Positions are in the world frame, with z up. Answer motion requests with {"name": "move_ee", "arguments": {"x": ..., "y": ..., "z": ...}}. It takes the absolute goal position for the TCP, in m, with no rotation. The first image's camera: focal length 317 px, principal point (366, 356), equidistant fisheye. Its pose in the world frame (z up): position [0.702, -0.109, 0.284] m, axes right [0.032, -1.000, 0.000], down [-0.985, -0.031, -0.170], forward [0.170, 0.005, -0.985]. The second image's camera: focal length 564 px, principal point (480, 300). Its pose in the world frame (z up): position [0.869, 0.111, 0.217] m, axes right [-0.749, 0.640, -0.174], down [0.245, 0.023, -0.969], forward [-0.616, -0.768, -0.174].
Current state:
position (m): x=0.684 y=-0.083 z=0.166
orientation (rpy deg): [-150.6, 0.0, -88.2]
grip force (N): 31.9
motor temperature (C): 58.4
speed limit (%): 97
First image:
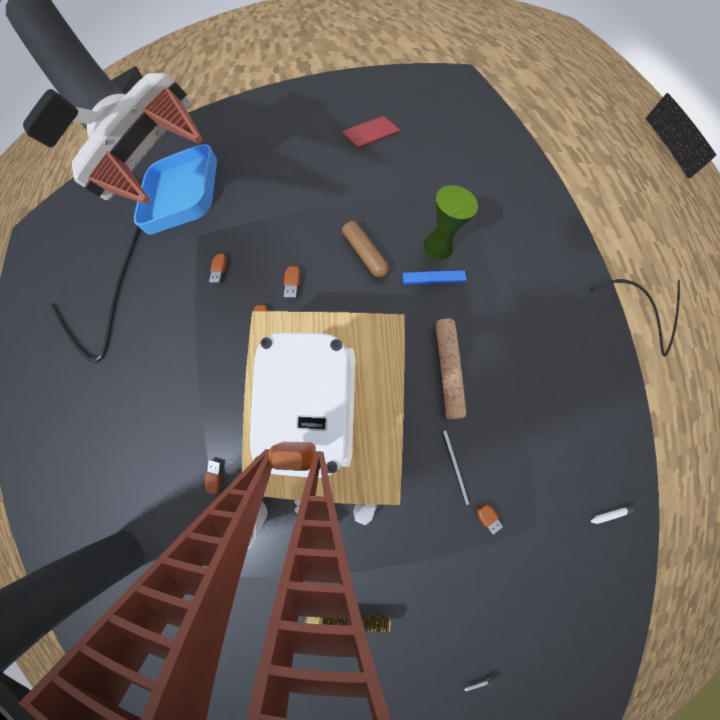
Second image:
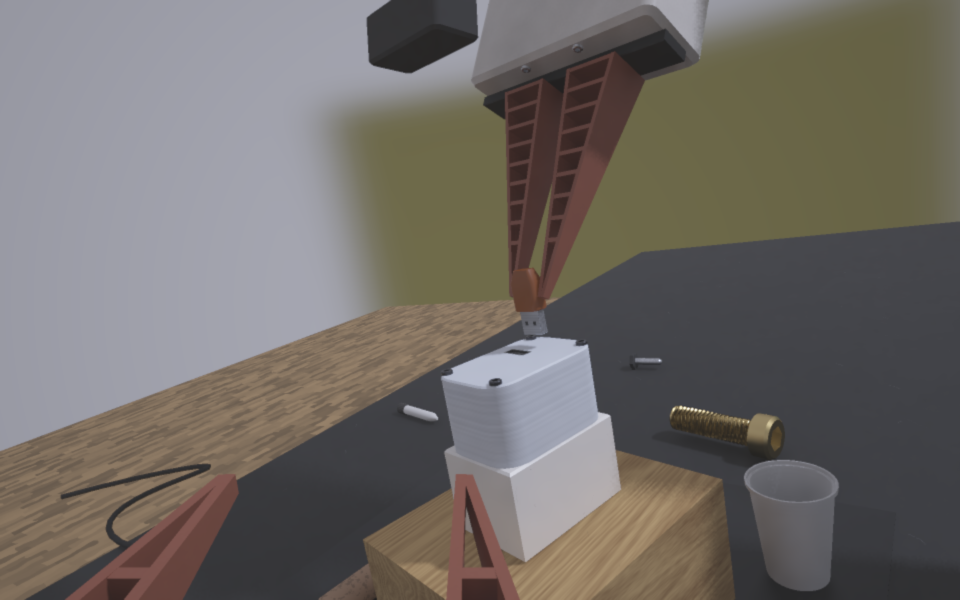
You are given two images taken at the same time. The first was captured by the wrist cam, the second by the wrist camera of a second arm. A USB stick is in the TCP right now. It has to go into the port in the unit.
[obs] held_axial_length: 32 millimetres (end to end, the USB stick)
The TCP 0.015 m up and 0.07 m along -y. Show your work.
Now at x=0.684 y=-0.083 z=0.166
Move by x=0.000 y=-0.070 z=0.015
x: 0.684 + 0.000 = 0.684
y: -0.083 - 0.070 = -0.153
z: 0.166 + 0.015 = 0.181
So: {"name": "move_ee", "arguments": {"x": 0.684, "y": -0.153, "z": 0.181}}
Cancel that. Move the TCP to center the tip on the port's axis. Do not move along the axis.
{"name": "move_ee", "arguments": {"x": 0.695, "y": -0.086, "z": 0.166}}
